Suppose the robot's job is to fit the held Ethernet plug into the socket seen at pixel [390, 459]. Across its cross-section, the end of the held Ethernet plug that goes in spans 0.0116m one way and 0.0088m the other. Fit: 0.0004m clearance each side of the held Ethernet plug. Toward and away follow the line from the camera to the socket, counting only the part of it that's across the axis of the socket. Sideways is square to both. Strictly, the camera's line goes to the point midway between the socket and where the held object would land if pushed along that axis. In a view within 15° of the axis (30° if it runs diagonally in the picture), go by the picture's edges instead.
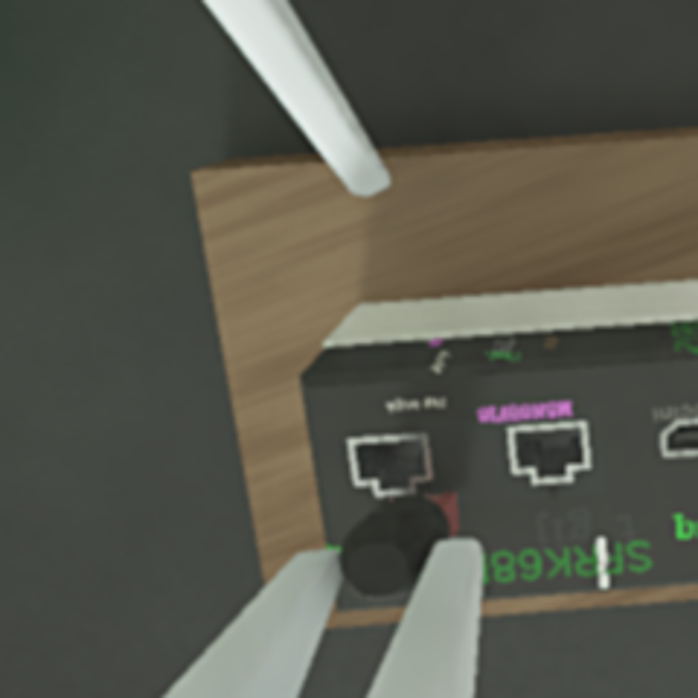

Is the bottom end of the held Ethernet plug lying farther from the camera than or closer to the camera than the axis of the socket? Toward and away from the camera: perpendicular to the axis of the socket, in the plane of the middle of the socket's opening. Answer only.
farther
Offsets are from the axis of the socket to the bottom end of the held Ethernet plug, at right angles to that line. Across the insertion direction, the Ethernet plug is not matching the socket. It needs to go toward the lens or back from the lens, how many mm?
Toward the lens, 6 mm.
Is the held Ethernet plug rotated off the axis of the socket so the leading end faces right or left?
right
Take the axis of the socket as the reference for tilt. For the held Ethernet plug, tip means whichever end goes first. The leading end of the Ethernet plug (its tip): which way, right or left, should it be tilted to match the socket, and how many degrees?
Left, 6°
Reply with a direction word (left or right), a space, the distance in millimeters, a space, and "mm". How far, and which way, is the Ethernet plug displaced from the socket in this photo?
right 9 mm
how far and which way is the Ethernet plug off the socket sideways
9 mm right
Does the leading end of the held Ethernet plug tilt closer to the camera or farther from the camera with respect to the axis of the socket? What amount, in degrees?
farther, 11°
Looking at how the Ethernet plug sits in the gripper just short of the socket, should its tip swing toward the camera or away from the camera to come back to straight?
Its tip should swing 11° toward the camera.
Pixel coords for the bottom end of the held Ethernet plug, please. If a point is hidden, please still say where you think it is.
x=425, y=513
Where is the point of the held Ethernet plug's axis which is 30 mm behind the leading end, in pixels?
x=389, y=555
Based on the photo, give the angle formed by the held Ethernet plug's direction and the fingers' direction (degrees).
12°
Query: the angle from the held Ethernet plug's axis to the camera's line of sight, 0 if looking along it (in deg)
16°
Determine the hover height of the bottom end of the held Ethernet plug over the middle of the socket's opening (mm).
3 mm
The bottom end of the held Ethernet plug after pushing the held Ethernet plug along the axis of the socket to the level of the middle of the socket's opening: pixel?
x=427, y=507
